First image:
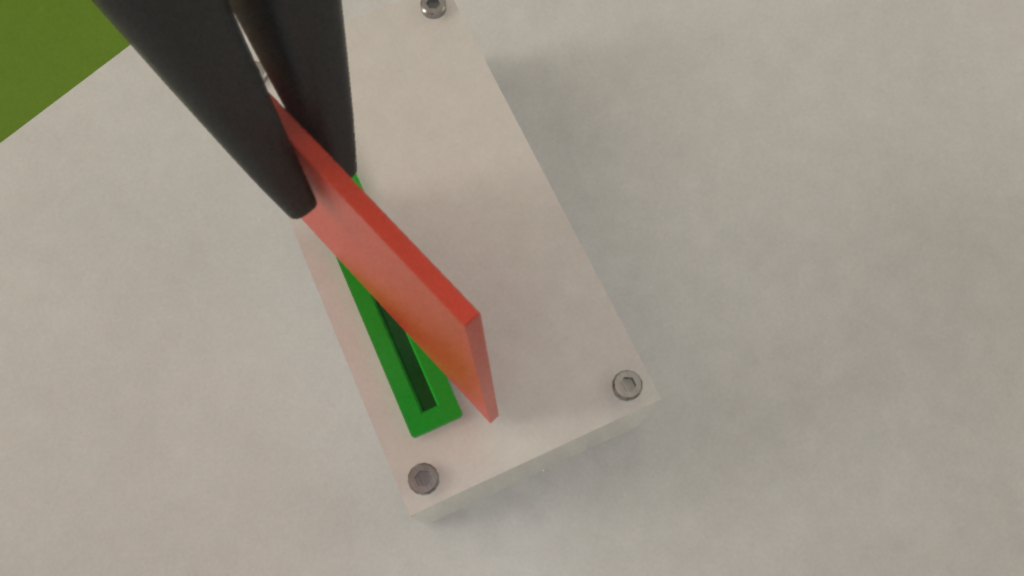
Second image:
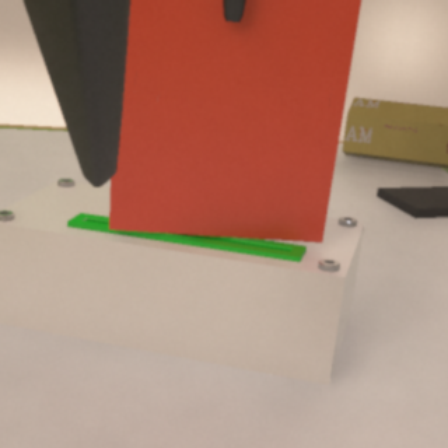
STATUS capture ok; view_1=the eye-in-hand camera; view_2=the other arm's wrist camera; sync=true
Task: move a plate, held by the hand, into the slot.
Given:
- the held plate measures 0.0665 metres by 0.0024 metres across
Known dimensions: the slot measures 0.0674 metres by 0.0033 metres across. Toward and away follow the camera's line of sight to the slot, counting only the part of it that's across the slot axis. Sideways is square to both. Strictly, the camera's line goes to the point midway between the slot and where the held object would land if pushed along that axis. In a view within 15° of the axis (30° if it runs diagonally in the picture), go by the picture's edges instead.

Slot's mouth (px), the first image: (370, 271)
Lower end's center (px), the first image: (390, 307)
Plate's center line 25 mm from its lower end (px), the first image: (371, 272)
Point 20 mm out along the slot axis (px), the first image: (354, 236)
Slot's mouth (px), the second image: (184, 233)
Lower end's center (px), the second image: (216, 235)
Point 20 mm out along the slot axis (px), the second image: (188, 170)
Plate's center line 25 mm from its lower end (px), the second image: (224, 155)
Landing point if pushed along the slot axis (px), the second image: (216, 237)
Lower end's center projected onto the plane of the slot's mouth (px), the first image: (391, 308)
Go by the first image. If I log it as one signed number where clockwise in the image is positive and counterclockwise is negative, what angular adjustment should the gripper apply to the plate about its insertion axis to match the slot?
18°
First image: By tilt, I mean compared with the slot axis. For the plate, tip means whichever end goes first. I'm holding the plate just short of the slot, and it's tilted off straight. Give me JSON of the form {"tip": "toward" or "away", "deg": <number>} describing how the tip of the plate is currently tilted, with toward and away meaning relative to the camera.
{"tip": "away", "deg": 2}
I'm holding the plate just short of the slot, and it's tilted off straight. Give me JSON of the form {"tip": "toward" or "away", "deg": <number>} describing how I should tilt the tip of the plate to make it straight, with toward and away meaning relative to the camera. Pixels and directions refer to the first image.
{"tip": "toward", "deg": 2}
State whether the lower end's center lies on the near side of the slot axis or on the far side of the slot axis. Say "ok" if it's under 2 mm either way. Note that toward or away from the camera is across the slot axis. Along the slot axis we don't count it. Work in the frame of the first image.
Near side
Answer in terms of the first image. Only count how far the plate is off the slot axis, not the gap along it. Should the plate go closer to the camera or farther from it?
Farther
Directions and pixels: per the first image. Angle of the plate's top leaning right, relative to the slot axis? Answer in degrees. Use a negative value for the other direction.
-2
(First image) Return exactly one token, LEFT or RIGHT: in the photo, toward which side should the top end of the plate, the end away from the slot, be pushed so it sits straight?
RIGHT
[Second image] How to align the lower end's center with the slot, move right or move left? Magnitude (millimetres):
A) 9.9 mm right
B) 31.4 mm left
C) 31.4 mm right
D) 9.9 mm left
D
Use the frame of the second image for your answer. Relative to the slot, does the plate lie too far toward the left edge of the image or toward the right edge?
It lies too far toward the right edge.
